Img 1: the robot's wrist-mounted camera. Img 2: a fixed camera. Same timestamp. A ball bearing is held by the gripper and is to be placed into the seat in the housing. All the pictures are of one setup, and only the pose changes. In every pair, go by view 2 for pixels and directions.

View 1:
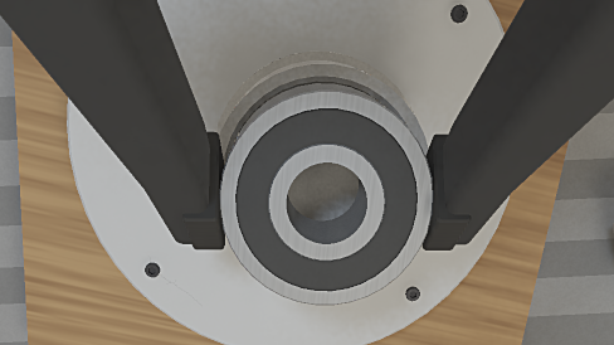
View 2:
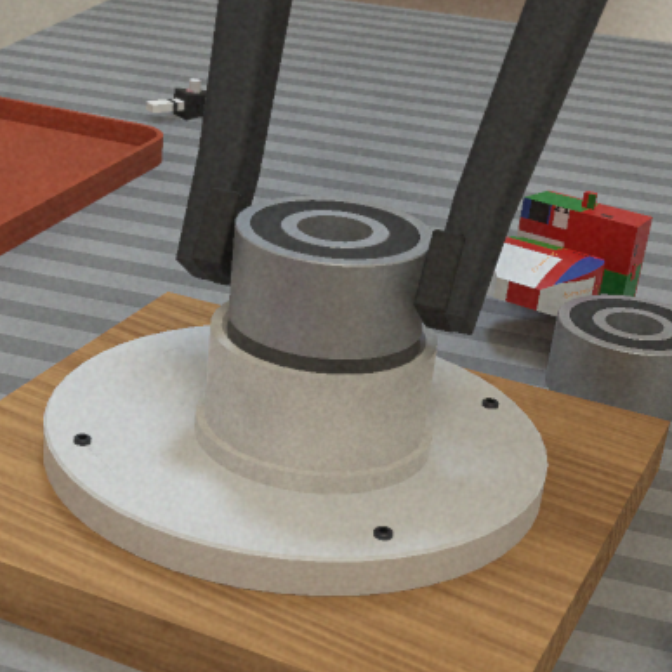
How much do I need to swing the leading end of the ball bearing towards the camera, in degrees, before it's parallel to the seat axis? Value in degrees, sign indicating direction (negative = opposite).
0

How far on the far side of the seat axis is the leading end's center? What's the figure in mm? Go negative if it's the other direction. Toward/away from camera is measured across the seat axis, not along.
0.0

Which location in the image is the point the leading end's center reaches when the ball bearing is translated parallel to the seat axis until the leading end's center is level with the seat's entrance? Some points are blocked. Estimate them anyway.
(323, 330)

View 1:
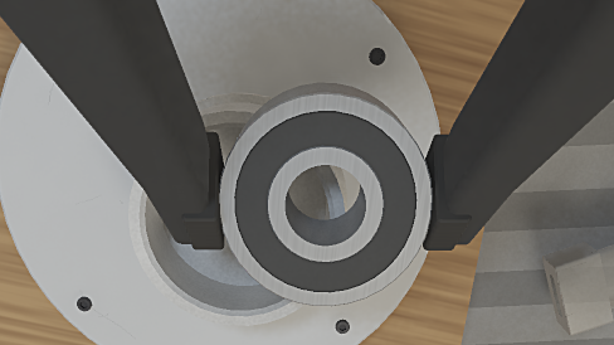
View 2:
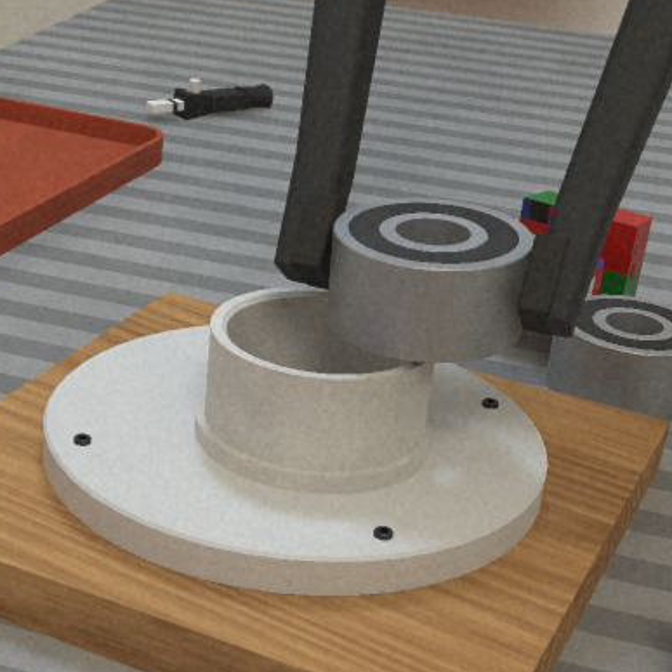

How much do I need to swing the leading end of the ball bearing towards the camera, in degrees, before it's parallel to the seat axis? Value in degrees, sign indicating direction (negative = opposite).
1

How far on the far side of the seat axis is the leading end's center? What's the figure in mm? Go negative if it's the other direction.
5.1

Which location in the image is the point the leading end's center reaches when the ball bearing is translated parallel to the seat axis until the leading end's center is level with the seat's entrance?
(421, 332)

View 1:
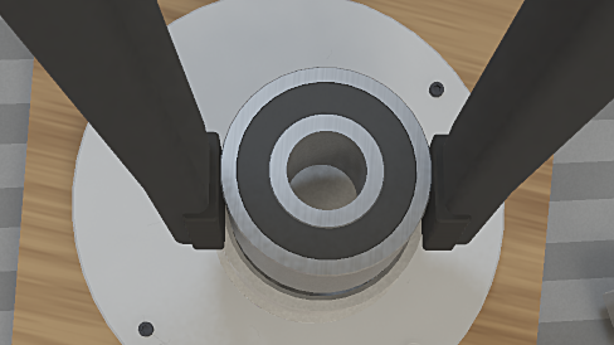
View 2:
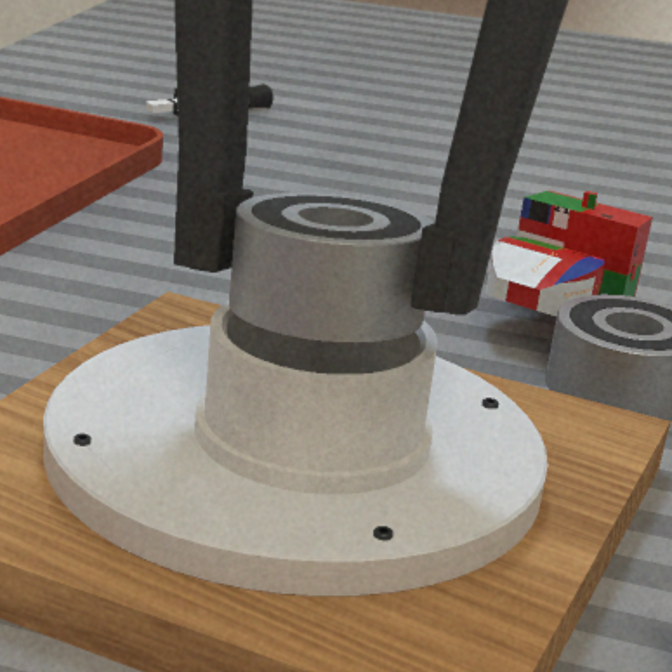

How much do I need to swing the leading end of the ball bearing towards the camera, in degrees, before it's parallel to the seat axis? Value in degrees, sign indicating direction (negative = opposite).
-5

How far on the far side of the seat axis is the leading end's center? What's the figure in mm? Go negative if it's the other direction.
0.0

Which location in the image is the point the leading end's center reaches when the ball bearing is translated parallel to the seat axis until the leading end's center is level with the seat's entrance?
(323, 330)

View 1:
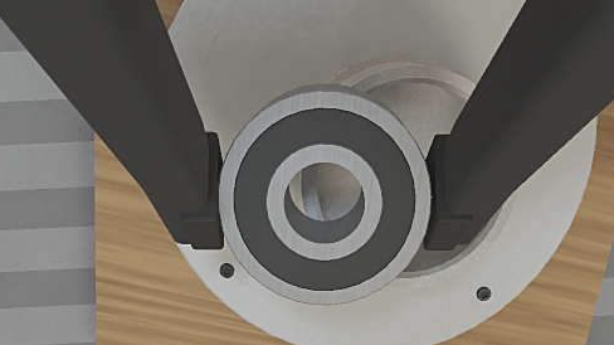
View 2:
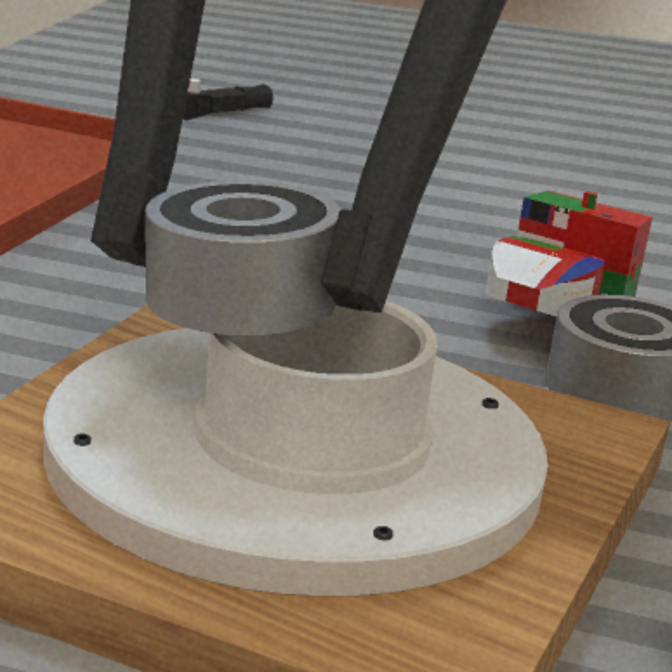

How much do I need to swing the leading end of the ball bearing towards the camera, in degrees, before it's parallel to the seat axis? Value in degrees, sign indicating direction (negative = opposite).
-1

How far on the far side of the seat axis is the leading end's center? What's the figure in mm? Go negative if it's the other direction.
6.1

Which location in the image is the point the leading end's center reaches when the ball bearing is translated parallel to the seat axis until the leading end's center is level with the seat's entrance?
(240, 312)

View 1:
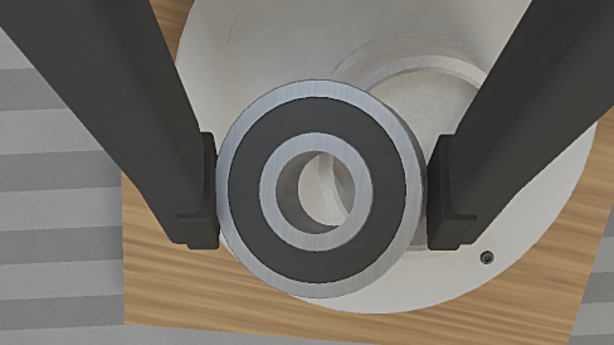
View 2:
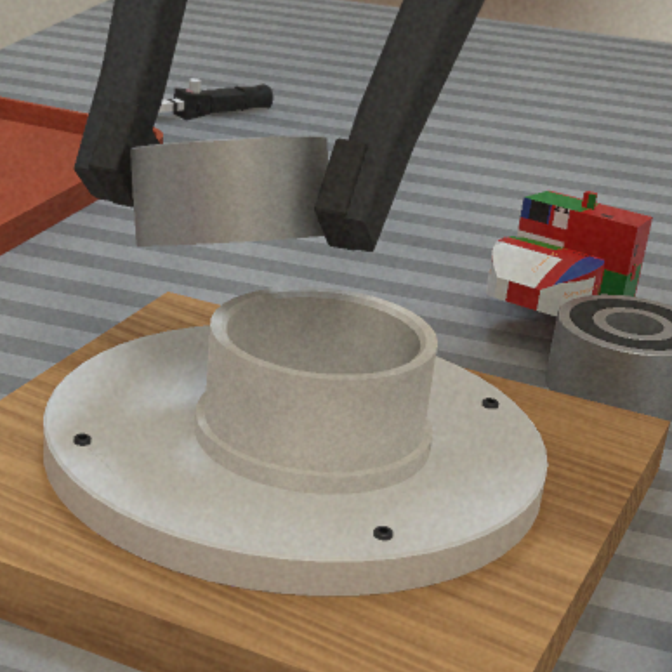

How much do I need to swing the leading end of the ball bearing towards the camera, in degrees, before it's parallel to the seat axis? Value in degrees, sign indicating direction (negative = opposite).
-19

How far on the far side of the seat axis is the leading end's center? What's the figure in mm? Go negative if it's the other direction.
6.1

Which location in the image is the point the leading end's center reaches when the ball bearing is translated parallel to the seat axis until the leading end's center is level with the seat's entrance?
(228, 311)
